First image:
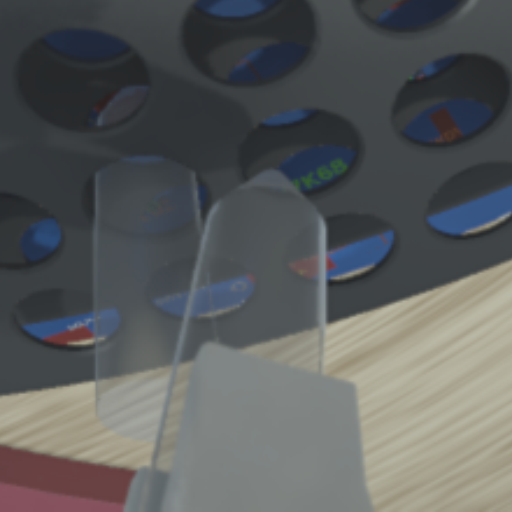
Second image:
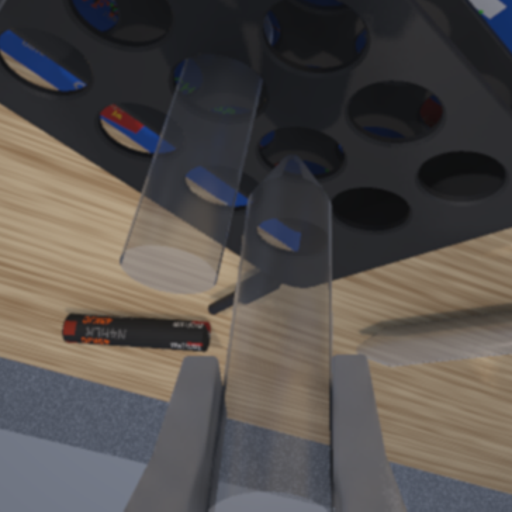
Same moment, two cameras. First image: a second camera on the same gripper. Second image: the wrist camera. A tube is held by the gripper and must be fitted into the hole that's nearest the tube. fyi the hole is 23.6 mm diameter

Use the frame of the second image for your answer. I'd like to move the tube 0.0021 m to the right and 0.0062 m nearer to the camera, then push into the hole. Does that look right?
No. That move goes the wrong way. Swing the tube's rear end 4° to the left and 16° further from the camera, pivoting on its tip. Shift the tube 0.0021 m to the right and 0.0062 m further from the camera. Then guide it straight in.
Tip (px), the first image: (272, 180)
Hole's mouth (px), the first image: (300, 158)
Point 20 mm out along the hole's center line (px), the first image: (319, 229)
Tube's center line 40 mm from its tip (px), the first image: (255, 314)
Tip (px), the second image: (292, 162)
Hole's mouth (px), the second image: (301, 156)
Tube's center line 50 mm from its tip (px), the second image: (282, 314)
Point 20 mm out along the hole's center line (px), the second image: (291, 218)
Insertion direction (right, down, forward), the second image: [0.11, -0.77, 0.63]
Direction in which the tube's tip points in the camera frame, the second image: [0.00, -0.58, 0.82]
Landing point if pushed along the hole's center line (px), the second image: (295, 141)
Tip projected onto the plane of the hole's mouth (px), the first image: (266, 156)
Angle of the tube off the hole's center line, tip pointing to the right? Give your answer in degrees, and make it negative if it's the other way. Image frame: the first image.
9
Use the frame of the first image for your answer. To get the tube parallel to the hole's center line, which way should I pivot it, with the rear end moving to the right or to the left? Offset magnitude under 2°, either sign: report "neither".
Right
